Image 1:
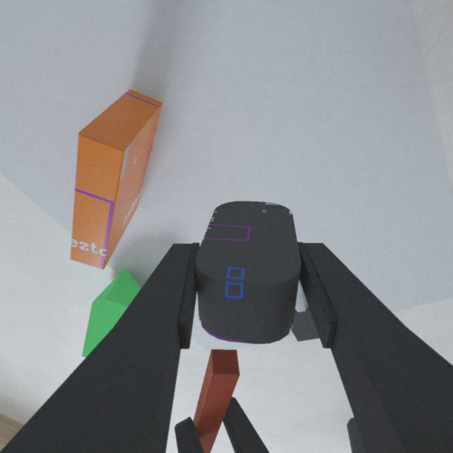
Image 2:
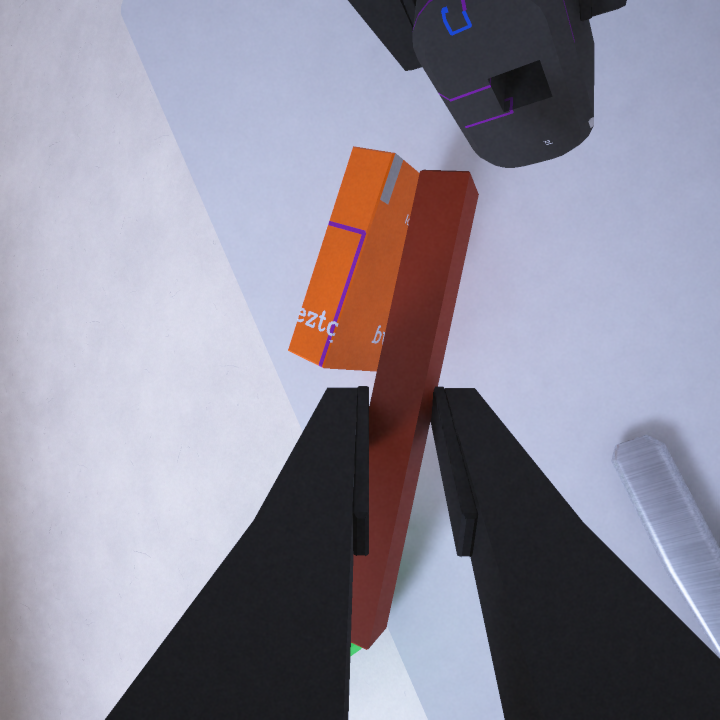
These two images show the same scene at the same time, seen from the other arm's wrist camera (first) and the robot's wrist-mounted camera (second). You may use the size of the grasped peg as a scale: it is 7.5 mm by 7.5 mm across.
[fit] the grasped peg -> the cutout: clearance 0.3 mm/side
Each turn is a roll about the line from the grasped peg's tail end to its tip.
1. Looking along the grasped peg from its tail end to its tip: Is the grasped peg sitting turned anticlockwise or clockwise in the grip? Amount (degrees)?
Anticlockwise, 22°
